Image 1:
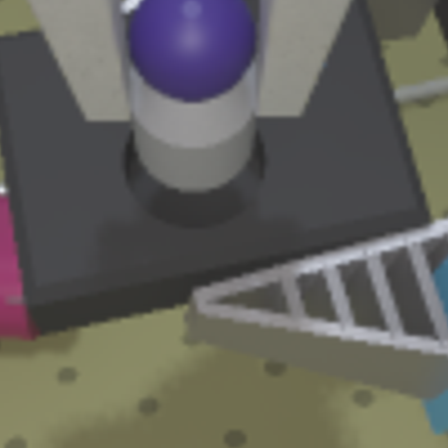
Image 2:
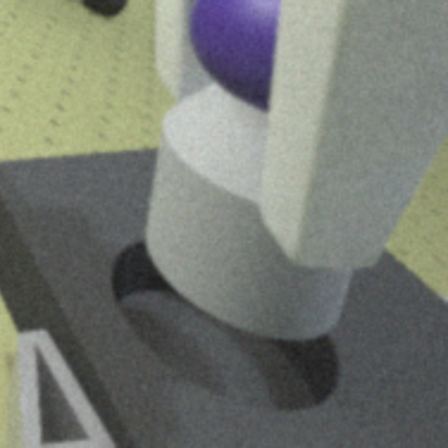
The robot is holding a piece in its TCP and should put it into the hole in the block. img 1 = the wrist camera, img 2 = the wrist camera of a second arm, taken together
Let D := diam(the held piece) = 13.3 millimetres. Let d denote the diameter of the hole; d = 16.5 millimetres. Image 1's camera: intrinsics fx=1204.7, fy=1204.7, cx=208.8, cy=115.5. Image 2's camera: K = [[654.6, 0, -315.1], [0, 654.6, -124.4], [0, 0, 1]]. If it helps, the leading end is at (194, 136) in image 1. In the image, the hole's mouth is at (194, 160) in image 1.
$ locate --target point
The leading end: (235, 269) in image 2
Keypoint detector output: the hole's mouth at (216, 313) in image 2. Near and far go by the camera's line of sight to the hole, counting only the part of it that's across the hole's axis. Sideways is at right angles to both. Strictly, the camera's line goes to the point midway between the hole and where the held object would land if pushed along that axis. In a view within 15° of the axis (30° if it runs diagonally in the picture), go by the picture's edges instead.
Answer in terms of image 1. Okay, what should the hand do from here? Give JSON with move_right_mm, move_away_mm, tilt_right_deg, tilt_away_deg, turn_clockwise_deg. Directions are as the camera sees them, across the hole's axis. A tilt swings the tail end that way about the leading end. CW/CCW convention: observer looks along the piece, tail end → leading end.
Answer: {"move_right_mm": 0.0, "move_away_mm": -0.7, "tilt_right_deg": 0, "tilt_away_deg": 0, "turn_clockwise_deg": 0}
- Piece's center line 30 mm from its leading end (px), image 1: (191, 10)
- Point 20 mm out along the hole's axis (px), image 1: (193, 90)
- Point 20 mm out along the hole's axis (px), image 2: (252, 141)
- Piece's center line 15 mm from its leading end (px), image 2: (264, 135)
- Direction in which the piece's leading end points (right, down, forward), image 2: [0.12, 0.94, 0.33]
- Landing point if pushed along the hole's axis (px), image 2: (225, 314)
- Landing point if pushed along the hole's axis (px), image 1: (194, 154)
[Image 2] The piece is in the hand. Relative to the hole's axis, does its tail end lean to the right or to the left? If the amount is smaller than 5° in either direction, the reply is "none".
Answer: none
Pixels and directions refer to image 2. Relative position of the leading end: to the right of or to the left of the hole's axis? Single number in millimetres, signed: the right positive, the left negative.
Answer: 1
